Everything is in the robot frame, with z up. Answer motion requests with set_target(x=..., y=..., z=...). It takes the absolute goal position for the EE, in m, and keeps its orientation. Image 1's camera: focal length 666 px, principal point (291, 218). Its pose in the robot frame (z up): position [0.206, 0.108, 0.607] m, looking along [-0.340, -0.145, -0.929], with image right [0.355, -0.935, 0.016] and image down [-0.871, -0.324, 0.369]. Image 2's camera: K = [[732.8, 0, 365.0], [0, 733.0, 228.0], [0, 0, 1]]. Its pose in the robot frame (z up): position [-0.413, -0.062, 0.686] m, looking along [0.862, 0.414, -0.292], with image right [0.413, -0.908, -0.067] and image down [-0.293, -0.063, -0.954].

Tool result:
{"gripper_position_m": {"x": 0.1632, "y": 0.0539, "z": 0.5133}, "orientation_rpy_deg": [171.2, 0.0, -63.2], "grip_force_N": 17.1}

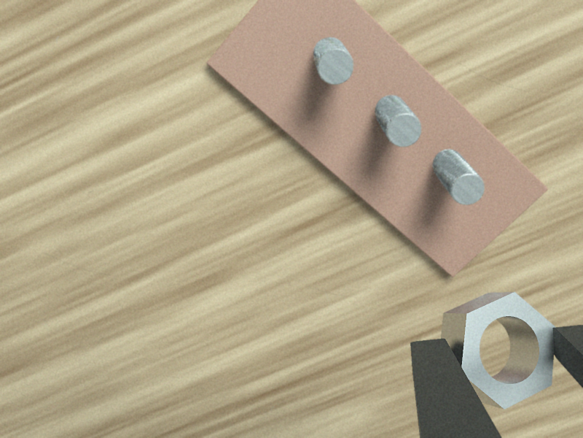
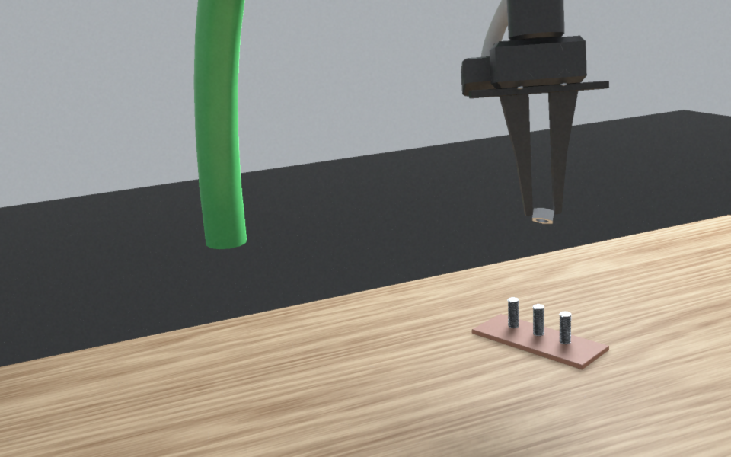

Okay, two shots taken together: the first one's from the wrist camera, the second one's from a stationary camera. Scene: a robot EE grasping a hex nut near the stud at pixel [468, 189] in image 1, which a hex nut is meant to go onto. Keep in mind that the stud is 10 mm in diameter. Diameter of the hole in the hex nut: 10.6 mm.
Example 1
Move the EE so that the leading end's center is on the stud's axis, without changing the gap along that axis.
set_target(x=0.1697, y=0.0357, z=0.5133)
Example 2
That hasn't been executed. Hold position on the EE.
set_target(x=0.1632, y=0.0539, z=0.5133)
